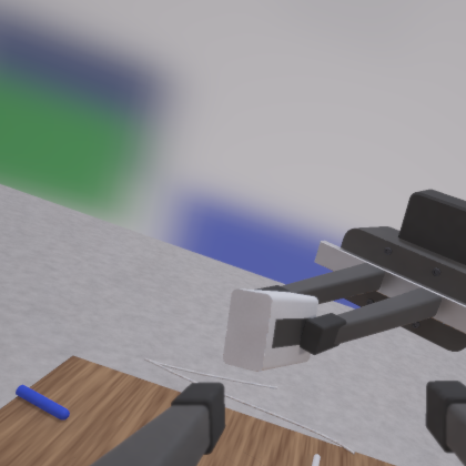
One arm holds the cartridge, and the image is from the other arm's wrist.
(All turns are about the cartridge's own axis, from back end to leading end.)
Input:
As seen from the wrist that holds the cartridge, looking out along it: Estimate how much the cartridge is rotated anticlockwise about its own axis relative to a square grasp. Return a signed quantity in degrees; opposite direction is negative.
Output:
-15

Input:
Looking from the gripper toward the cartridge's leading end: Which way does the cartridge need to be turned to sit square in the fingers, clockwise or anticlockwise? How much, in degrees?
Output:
Anticlockwise, 15°

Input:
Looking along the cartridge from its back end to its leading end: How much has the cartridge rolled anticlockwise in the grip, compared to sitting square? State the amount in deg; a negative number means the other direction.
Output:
-15
